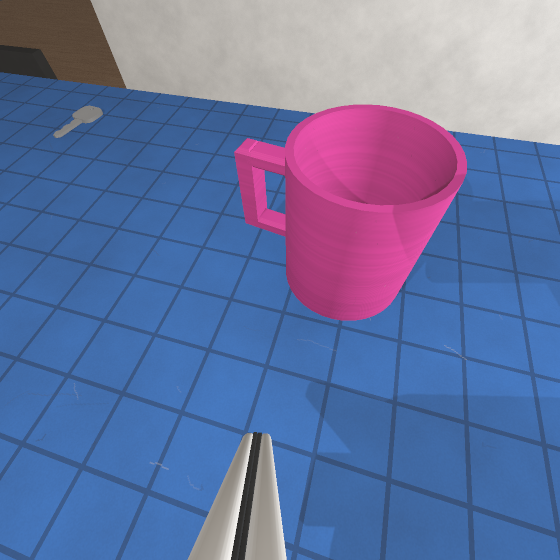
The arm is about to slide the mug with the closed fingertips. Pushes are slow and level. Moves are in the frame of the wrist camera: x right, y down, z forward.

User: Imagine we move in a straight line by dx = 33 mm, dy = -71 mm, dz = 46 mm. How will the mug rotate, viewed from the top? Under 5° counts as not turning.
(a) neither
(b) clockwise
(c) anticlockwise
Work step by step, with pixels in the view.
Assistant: The push goes from (257, 439) to (332, 242).
In the view, it goes mostly up.
The center of mass is at (340, 226). Projected to the push's height, it's at (342, 218).
The push's line passes through the center of mass.
Pushing up, through the center of mass, slides it with almost no turn.
Answer: a
